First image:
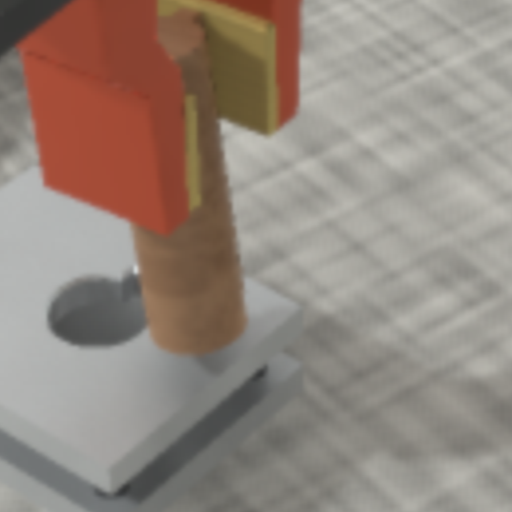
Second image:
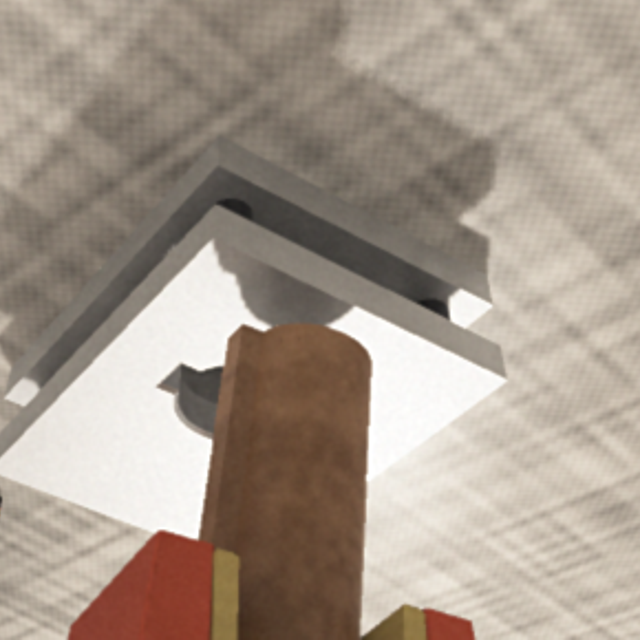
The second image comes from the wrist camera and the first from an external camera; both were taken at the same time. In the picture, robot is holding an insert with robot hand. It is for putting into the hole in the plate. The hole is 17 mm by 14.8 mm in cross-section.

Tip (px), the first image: x=198, y=326
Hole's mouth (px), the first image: x=100, y=309
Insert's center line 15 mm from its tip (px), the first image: x=184, y=236
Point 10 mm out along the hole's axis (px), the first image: x=95, y=256
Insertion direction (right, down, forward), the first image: [-0.04, 0.80, 0.60]
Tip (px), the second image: x=309, y=357
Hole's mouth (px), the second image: x=239, y=405
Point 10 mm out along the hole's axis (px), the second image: x=237, y=480
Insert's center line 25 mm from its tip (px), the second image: x=288, y=591
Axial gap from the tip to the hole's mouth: 4.6 mm
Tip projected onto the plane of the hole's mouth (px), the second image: x=308, y=324
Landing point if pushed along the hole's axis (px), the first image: x=200, y=351
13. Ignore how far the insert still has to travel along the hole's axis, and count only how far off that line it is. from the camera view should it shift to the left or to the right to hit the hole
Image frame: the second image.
to the left
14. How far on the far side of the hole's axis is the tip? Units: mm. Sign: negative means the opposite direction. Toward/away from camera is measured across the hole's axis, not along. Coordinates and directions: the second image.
-15.1
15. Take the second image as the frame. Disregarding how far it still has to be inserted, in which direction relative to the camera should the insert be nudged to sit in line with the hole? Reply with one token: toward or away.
away
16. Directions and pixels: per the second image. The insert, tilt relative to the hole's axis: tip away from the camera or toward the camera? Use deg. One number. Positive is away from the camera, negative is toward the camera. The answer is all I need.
-6
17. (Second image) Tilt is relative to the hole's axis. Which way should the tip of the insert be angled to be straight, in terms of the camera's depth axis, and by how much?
Away from the camera, 6°
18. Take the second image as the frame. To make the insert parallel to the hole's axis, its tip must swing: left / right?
Left
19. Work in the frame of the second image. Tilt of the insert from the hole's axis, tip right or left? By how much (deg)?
Right, 6 degrees
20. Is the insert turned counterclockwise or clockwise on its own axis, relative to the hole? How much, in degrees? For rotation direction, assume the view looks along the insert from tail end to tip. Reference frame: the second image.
Counterclockwise, 7 degrees
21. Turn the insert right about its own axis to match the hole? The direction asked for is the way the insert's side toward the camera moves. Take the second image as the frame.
Yes
